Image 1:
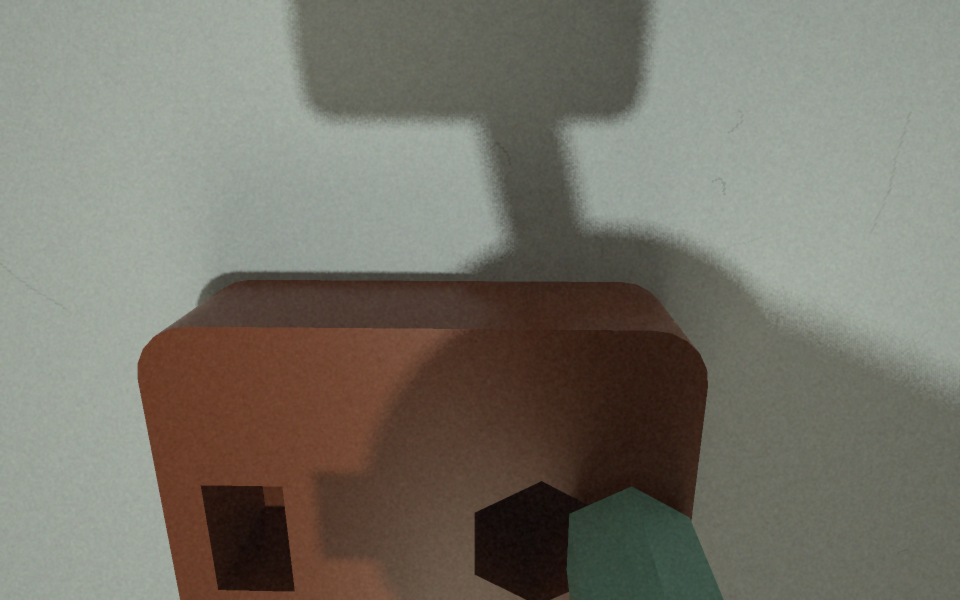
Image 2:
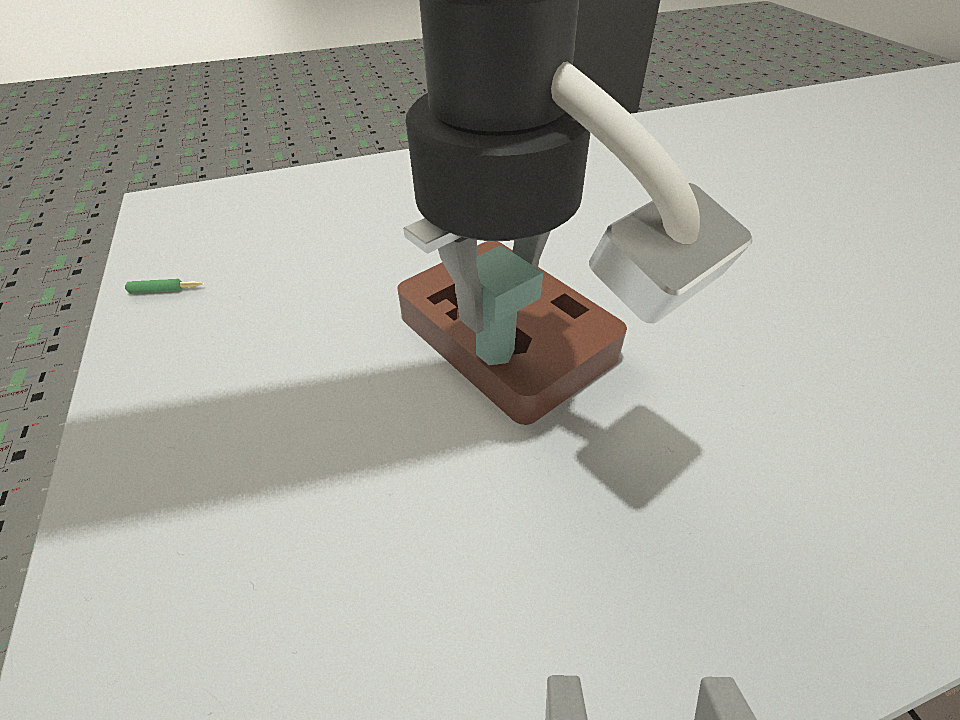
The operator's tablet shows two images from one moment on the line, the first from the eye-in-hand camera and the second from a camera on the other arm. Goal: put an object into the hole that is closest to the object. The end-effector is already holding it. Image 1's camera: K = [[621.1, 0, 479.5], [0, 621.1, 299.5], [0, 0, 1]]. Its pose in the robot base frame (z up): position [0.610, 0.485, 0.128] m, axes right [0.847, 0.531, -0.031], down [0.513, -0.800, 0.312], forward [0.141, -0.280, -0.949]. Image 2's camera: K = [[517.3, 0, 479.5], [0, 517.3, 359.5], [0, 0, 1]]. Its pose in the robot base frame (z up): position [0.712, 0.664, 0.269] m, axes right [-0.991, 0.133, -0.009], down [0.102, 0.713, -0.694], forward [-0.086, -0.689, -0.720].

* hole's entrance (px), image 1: [539, 545]
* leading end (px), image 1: [626, 544]
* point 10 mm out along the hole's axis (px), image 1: [542, 584]
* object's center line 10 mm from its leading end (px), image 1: [636, 583]
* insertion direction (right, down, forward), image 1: [0.03, -0.31, 0.95]
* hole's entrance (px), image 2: [511, 341]
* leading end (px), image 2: [495, 352]
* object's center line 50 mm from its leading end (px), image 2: [497, 290]
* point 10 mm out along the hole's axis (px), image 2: [511, 330]
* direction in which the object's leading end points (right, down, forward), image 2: [-0.01, 0.70, 0.71]
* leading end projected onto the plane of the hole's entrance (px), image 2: [495, 354]
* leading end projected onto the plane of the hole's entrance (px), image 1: [624, 537]
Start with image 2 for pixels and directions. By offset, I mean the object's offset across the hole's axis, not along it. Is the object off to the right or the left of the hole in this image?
The left
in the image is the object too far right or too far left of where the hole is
too far left
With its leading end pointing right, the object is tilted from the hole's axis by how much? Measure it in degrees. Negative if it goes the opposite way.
-1
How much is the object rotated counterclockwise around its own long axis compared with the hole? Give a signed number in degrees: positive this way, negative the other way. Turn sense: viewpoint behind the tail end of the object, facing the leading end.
0
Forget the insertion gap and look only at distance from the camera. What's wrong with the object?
Too close to the camera.
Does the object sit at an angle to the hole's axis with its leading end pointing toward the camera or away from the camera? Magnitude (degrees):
toward, 1°
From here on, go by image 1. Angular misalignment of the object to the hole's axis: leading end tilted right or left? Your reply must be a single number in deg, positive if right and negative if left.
1
